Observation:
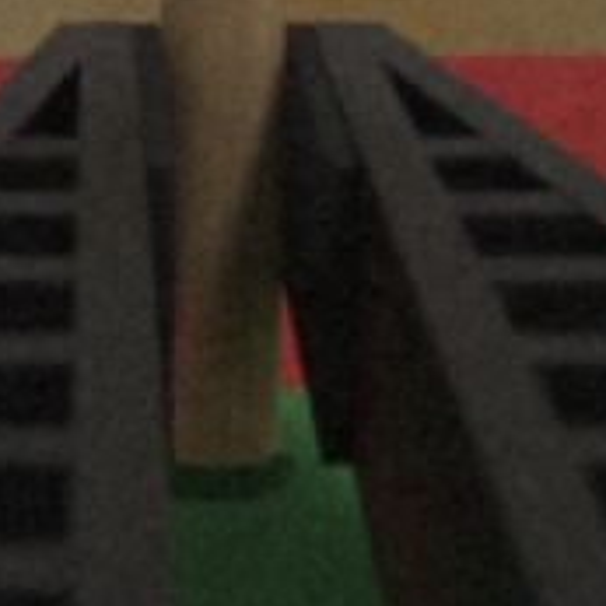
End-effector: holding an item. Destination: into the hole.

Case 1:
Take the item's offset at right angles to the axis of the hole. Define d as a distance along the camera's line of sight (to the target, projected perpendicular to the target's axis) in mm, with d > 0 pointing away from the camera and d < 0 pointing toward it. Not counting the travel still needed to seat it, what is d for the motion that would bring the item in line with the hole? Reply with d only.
4

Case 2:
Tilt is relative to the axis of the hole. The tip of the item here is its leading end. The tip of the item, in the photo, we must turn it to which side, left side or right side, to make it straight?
right

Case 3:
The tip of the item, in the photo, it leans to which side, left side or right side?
left
